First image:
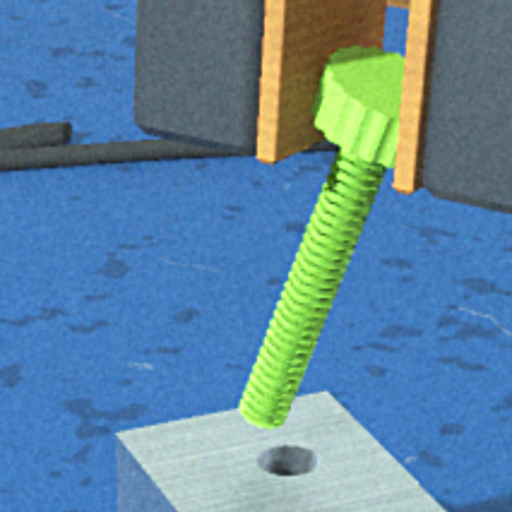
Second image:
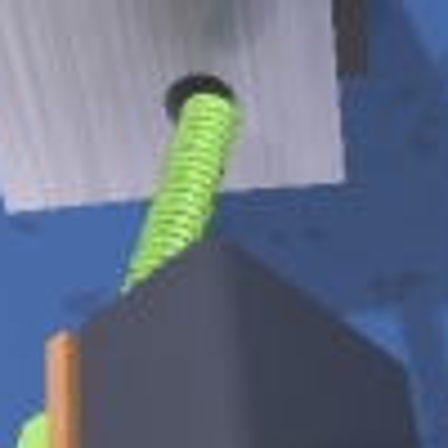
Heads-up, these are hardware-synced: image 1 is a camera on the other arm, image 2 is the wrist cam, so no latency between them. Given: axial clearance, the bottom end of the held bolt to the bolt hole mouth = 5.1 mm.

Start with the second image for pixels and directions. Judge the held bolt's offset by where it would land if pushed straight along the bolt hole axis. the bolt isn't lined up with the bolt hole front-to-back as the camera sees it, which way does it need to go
back, away from the camera
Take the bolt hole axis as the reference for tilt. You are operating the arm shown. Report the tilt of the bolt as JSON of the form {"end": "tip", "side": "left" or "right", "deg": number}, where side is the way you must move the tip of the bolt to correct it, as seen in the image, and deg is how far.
{"end": "tip", "side": "left", "deg": 14}
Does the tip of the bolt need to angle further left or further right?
Further left
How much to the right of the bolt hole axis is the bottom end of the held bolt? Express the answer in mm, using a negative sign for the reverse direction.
1.0
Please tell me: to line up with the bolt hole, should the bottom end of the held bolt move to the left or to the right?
Left
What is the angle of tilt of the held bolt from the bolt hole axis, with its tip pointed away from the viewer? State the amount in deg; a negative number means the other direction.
-14
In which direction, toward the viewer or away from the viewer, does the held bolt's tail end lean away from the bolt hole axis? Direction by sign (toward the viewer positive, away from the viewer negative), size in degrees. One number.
-14
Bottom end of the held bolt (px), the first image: x=261, y=414
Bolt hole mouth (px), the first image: x=288, y=460
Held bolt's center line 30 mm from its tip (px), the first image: x=362, y=159
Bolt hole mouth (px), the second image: x=200, y=103
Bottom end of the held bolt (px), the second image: x=212, y=112
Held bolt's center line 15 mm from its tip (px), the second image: x=167, y=252
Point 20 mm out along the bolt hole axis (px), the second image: x=200, y=249
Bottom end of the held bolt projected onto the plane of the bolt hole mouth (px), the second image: x=211, y=80
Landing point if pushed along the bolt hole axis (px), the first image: x=261, y=459
